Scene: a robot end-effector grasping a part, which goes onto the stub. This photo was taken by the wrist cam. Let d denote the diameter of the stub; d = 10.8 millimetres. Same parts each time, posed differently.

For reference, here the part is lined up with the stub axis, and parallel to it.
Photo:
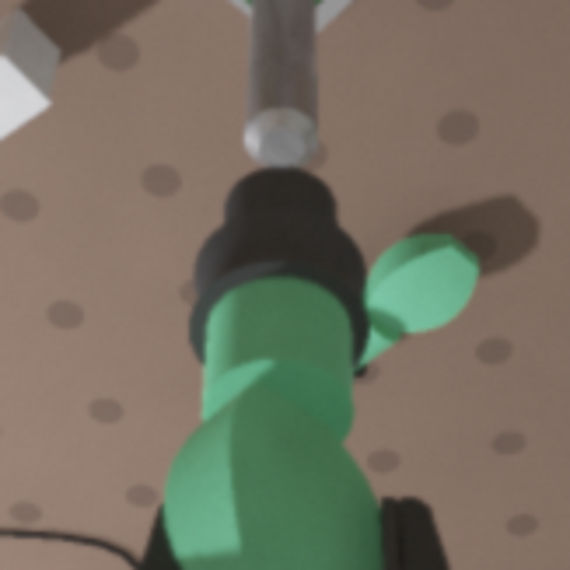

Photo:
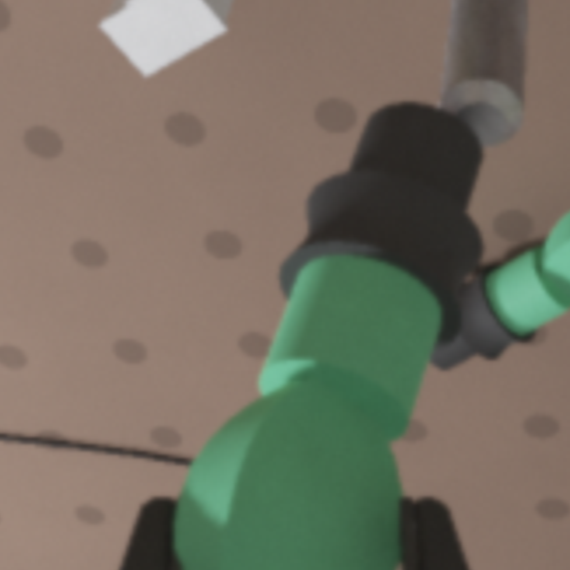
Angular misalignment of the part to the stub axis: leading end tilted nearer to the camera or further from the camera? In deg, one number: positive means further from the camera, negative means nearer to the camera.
-13
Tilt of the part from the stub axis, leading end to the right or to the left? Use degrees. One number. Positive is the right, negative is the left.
10
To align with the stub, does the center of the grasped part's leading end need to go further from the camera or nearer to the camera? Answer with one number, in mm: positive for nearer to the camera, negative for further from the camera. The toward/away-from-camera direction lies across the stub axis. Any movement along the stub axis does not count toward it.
0.3
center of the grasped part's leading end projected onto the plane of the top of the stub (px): [426, 120]
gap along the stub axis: 4.6 mm

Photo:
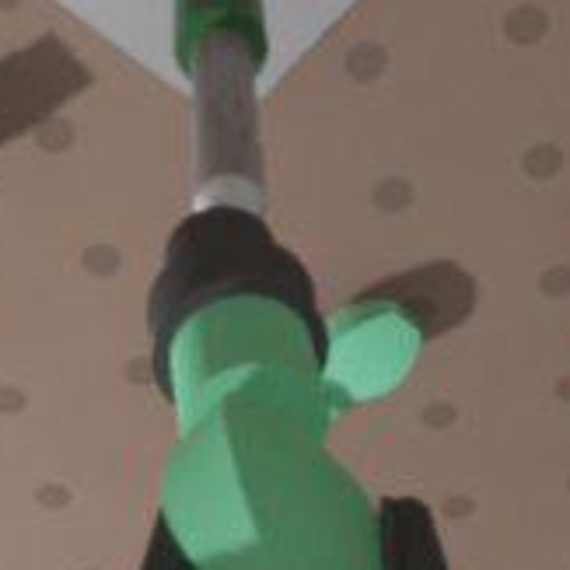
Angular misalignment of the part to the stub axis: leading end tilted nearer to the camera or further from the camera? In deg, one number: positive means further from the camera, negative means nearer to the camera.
4
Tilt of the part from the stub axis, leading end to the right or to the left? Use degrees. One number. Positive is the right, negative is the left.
-5
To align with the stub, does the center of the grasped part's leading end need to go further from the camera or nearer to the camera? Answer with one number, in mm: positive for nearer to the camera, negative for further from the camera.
-1.3
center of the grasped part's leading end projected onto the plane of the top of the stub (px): [217, 207]
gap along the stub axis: 11.9 mm
